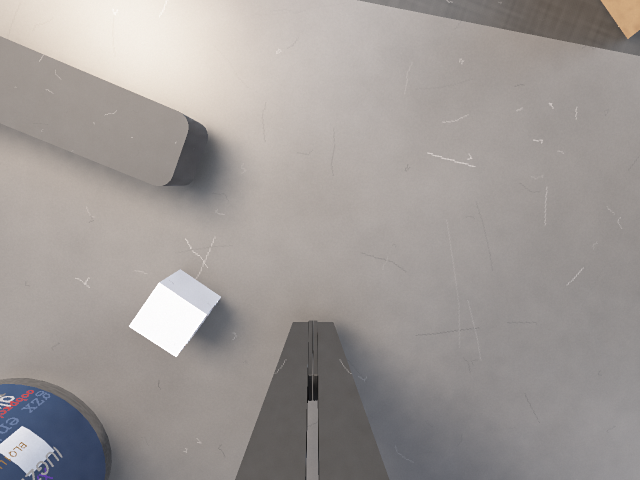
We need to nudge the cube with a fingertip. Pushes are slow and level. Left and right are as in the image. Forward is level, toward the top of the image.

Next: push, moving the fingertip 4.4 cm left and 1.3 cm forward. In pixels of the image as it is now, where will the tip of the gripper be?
(205, 302)

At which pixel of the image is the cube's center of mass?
(178, 310)

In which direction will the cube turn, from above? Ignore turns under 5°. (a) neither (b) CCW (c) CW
b

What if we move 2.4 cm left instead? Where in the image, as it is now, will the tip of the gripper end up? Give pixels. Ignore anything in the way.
(254, 334)

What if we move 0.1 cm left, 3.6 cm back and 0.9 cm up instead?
(312, 425)

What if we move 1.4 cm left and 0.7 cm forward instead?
(278, 316)
